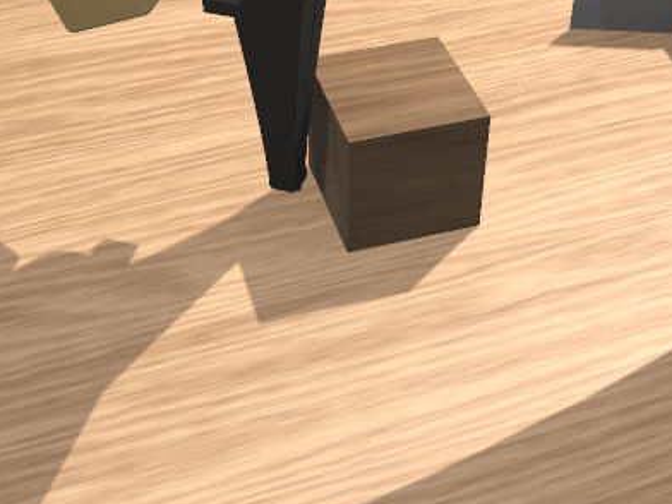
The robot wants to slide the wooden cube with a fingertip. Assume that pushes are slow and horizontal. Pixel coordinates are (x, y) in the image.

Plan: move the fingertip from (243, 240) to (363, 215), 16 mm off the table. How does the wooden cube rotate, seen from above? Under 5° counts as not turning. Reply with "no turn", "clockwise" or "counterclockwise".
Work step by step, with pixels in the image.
In the image, it goes mostly right.
The center of mass is at (393, 142). Projected to the push's height, it's at (392, 166).
The push's line passes below the center of mass.
Pushing right, below the center of mass, turns it counterclockwise.
Answer: counterclockwise
